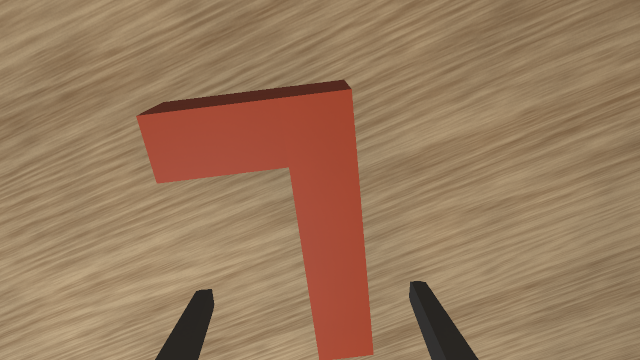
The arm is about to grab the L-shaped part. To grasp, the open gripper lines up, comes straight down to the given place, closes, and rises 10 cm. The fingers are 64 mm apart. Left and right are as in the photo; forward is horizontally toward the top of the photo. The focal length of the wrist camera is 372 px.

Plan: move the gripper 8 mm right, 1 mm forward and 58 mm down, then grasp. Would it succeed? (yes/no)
yes
